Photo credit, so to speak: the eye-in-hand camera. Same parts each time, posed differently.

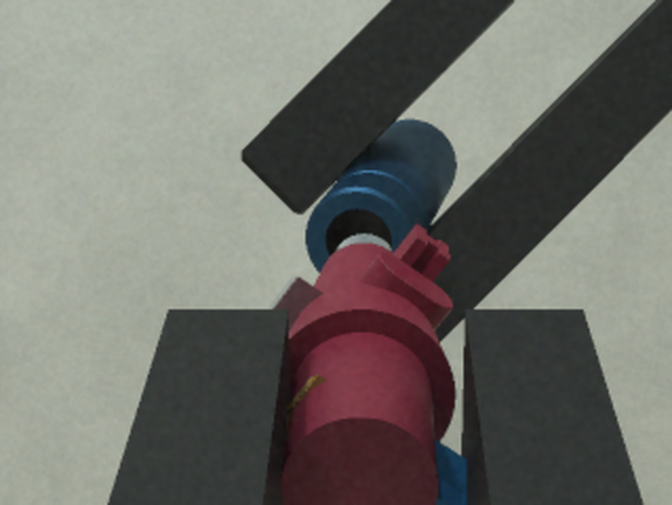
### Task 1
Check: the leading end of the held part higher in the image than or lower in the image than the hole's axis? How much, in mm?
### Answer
Higher, 0.4 mm

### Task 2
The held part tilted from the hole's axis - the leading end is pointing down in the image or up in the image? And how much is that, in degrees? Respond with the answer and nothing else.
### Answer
Up, 4 degrees

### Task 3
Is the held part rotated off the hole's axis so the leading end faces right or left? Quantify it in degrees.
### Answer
Left, 10 degrees

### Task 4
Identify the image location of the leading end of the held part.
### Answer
(364, 262)

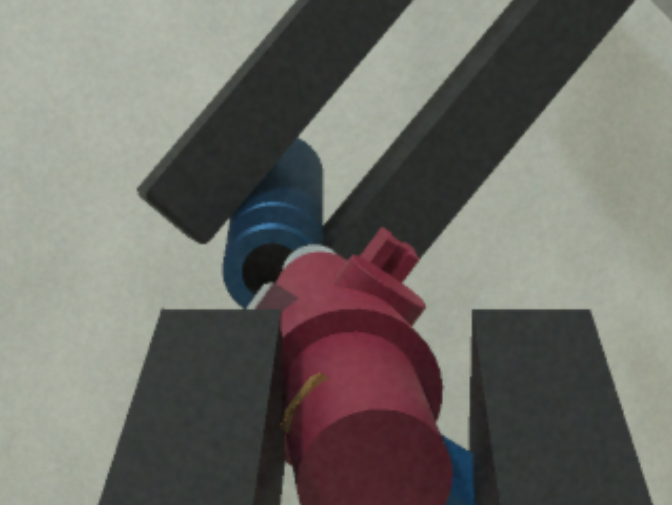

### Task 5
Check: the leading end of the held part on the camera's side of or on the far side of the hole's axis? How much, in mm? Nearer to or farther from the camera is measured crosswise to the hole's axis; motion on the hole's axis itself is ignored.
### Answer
Camera's side, 8.4 mm

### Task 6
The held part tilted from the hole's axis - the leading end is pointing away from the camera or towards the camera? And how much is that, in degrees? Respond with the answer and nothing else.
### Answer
Away, 2 degrees

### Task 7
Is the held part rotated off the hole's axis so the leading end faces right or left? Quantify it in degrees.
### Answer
Left, 6 degrees

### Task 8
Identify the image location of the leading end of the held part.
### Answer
(312, 273)

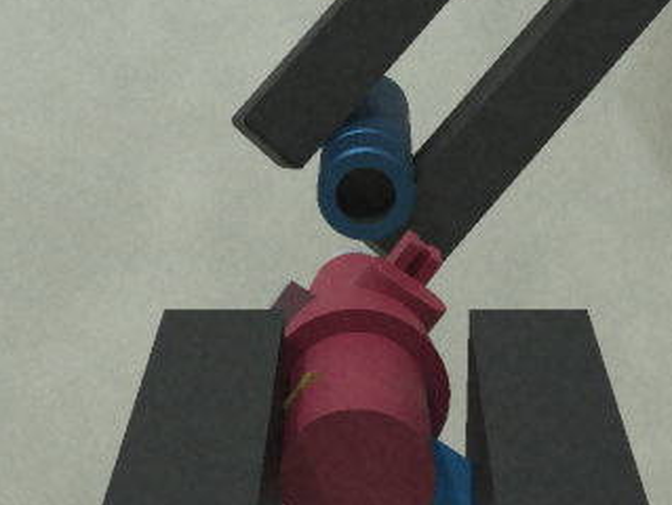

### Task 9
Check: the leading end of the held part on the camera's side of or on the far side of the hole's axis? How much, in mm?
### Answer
Camera's side, 1.8 mm

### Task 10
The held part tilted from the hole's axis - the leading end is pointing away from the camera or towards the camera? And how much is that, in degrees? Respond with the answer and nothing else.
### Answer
Away, 2 degrees

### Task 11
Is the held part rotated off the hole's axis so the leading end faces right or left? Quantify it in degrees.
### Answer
Left, 1 degree

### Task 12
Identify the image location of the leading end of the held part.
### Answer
(355, 274)

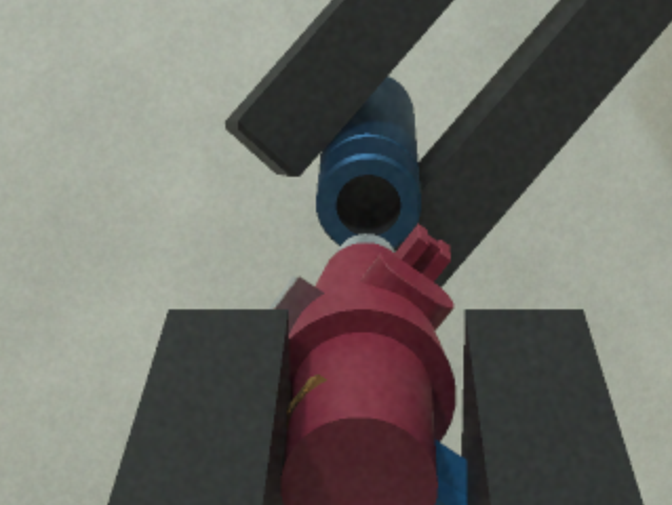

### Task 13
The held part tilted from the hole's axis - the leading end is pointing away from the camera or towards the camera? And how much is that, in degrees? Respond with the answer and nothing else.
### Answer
0 degrees

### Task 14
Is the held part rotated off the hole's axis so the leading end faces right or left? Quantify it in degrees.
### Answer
0 degrees

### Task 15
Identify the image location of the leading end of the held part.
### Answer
(366, 262)

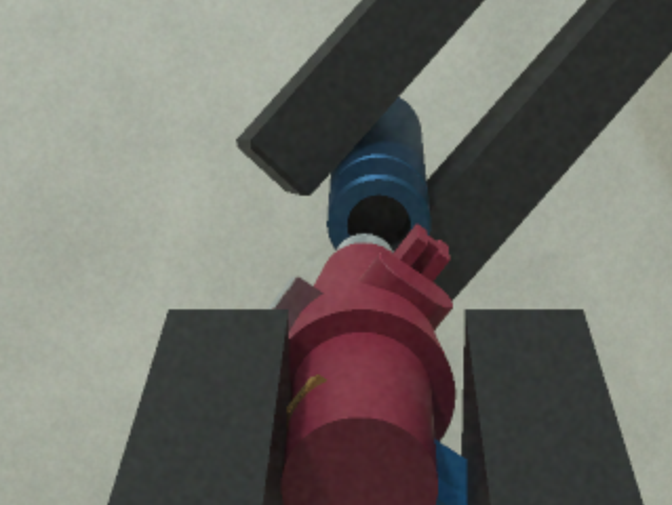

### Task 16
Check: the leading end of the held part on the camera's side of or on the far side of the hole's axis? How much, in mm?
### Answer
Camera's side, 2.8 mm

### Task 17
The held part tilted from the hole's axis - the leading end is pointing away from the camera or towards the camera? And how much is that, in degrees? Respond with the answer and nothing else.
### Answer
0 degrees

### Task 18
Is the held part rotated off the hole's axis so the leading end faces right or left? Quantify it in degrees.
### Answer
0 degrees

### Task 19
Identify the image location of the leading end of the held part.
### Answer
(364, 262)

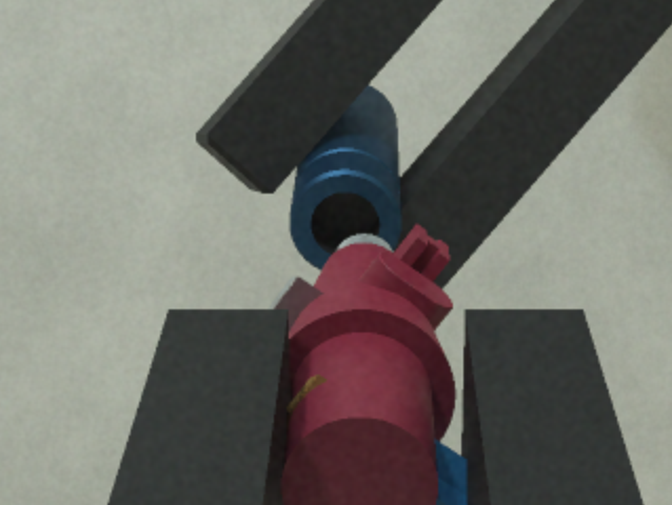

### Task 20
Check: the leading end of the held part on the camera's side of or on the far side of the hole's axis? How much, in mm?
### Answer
Far side, 1.4 mm

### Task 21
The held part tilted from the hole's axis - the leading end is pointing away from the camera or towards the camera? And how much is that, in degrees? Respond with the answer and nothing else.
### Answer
0 degrees

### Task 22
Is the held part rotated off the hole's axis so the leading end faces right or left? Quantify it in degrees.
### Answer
0 degrees

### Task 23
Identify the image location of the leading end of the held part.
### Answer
(364, 262)

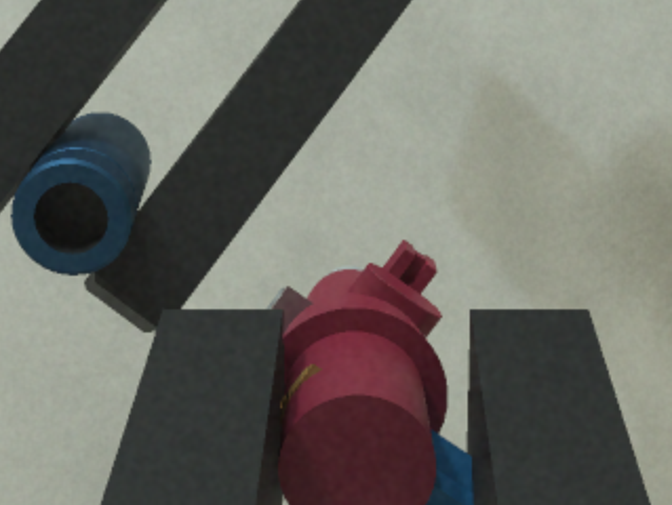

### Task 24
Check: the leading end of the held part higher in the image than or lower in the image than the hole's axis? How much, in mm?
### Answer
Lower, 7.7 mm

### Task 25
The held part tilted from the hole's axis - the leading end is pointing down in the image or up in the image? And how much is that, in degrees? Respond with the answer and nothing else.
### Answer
Up, 2 degrees

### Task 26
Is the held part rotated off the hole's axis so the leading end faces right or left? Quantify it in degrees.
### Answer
Right, 3 degrees

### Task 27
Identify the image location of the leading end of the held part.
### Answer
(348, 295)
